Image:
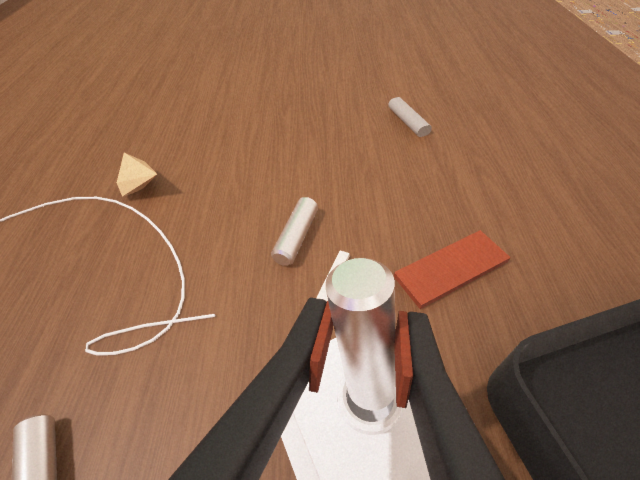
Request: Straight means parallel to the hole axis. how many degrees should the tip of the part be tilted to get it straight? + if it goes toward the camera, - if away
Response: -5°

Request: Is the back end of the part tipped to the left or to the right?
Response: left
